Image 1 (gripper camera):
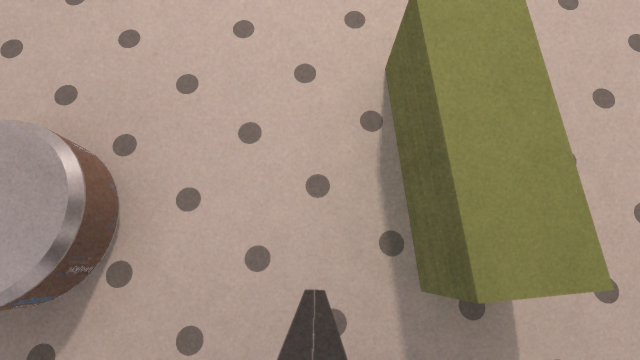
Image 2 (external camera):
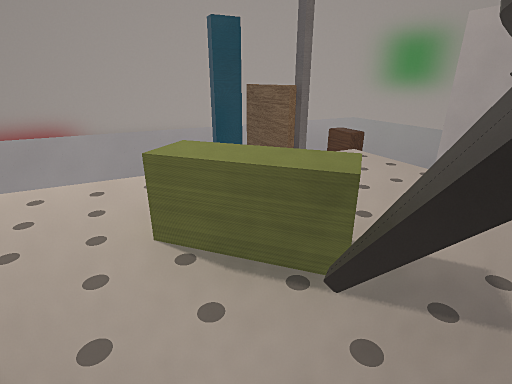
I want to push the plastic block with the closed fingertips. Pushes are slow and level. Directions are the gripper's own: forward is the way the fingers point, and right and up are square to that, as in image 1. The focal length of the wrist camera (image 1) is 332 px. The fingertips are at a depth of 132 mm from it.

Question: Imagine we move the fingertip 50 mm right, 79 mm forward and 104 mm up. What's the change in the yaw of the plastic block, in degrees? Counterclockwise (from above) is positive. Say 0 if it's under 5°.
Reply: -14
